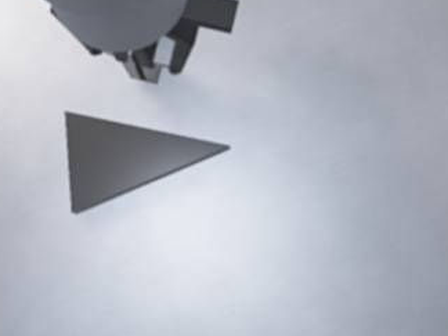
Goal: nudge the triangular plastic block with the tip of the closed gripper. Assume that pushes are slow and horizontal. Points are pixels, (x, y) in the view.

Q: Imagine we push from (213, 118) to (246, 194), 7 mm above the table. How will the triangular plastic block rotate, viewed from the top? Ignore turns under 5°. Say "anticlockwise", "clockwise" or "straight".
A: clockwise
